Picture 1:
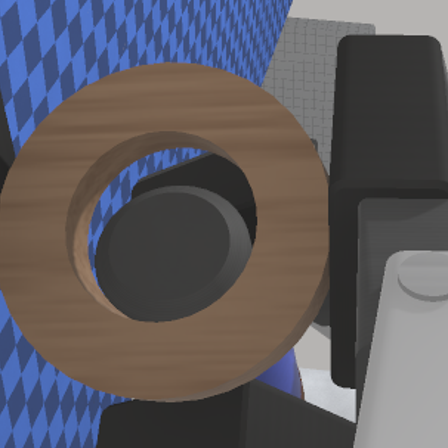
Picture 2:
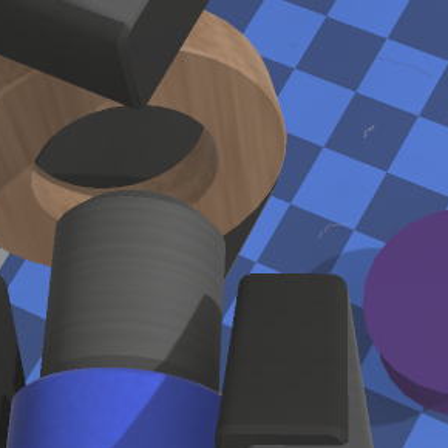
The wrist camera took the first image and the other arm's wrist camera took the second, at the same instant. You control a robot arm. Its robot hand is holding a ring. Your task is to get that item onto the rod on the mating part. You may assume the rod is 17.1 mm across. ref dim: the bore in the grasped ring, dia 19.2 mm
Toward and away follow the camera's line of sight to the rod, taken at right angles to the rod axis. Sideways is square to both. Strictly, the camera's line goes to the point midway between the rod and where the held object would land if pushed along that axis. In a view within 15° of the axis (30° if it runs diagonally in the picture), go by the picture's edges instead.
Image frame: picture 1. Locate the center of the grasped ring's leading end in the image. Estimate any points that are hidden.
(177, 236)
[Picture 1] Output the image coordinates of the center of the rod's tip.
(169, 244)
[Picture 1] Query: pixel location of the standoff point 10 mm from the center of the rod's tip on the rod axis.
(151, 199)
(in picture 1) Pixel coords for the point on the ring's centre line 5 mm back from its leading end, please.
(163, 227)
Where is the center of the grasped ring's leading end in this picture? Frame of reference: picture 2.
(127, 173)
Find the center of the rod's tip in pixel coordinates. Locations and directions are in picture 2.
(142, 225)
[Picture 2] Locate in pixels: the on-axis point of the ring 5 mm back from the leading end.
(117, 135)
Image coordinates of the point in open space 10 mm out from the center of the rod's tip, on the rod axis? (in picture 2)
(148, 142)
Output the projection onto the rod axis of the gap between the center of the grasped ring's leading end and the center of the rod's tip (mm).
4.9
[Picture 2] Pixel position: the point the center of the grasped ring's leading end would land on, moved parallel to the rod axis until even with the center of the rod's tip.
(123, 215)
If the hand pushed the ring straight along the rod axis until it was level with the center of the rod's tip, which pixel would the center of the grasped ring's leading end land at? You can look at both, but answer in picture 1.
(185, 257)
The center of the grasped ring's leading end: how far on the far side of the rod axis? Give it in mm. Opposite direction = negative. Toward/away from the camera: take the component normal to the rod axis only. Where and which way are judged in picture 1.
-2.2
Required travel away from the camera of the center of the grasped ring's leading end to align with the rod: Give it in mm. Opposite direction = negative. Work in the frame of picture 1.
+2.2
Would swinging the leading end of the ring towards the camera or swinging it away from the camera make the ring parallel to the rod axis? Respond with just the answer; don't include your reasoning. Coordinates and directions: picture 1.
towards
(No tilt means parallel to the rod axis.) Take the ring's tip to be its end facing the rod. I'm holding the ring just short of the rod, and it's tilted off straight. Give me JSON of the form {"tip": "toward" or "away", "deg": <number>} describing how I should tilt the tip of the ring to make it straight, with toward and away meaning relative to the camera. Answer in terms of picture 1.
{"tip": "toward", "deg": 13}
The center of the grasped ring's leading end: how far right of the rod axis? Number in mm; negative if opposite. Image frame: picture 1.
+1.1
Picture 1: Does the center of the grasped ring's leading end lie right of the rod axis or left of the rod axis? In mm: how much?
1.1 mm right
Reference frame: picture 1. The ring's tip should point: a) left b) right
a
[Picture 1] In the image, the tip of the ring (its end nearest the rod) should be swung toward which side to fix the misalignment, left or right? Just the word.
left
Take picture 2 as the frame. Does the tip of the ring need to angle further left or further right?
Further left
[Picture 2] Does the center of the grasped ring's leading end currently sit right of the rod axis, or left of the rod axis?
left
